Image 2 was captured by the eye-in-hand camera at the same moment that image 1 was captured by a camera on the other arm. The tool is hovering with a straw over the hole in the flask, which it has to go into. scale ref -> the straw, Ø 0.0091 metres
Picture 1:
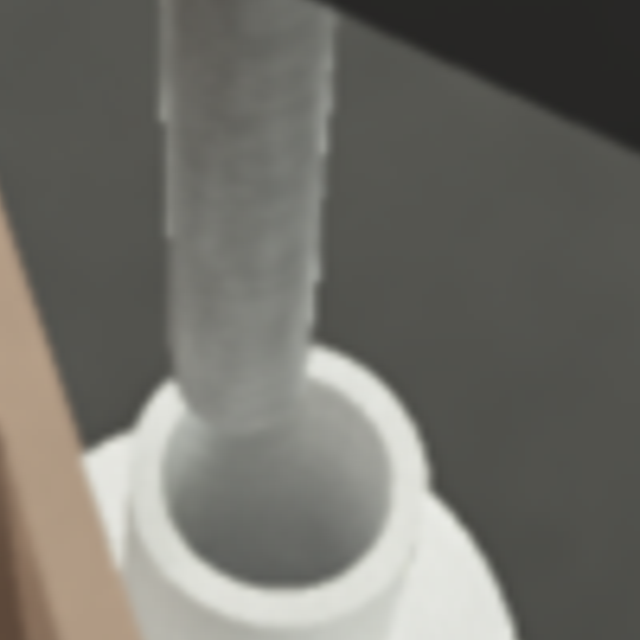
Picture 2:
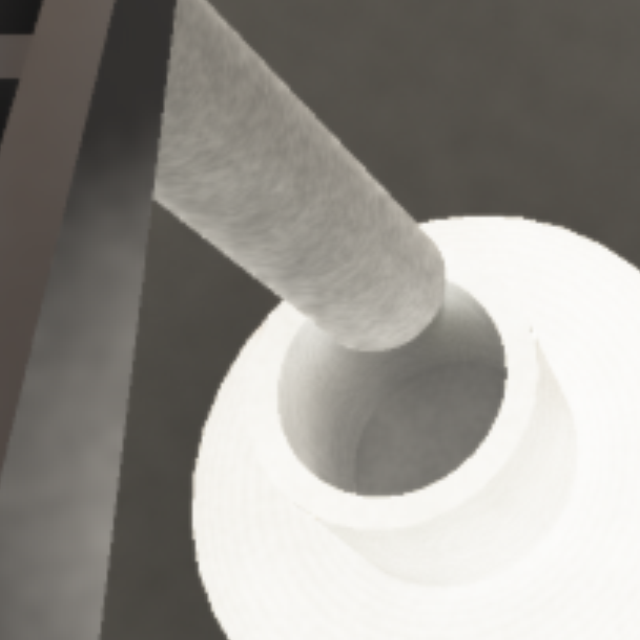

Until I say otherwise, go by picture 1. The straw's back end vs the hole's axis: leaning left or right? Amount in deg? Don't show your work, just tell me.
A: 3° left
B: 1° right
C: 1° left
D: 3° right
A
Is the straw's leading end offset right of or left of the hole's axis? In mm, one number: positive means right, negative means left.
-3.8
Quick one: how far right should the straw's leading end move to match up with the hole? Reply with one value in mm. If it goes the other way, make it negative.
3.8
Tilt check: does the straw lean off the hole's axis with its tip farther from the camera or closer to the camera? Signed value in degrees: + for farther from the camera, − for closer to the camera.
5
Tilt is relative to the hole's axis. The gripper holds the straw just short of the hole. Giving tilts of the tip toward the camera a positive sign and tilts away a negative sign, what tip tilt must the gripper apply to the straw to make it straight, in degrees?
+5°
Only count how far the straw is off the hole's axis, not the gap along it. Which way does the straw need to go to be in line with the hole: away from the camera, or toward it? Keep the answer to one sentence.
It needs to go toward the camera.
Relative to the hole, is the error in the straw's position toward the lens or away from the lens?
Away from the lens
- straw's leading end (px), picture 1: [240, 365]
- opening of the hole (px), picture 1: [277, 477]
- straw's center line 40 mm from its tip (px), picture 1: [247, 52]
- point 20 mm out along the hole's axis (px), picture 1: [304, 331]
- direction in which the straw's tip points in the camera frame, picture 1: [-0.01, 0.64, 0.77]
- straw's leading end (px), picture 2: [380, 286]
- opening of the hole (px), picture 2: [392, 381]
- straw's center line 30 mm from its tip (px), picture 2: [236, 154]
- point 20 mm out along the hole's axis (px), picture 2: [339, 314]
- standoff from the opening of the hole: 9.4 mm
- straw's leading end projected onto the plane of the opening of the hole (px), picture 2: [403, 318]
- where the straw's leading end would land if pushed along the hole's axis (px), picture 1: [230, 432]
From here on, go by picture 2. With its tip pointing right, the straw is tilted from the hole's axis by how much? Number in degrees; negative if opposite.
6
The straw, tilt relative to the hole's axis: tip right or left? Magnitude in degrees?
right, 6°
